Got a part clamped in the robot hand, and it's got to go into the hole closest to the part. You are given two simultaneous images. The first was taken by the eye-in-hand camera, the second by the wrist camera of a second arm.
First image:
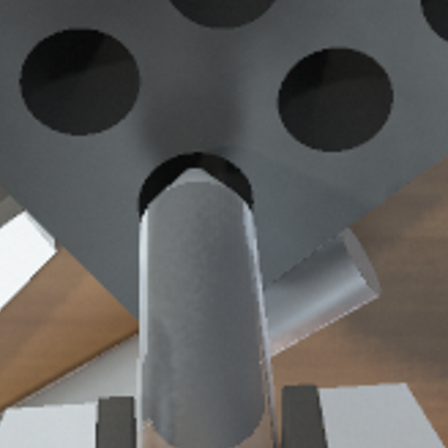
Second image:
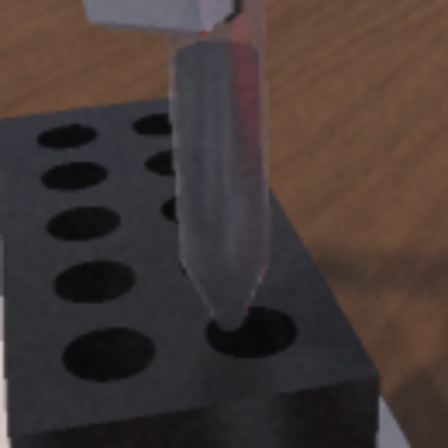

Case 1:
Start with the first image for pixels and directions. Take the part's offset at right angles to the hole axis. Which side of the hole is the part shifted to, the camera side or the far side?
The camera side, 2.6 mm.
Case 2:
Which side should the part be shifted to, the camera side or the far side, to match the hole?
The far side, 2.6 mm.
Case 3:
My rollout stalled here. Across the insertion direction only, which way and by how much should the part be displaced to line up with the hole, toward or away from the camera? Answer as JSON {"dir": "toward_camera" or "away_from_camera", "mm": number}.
{"dir": "away_from_camera", "mm": 2.6}
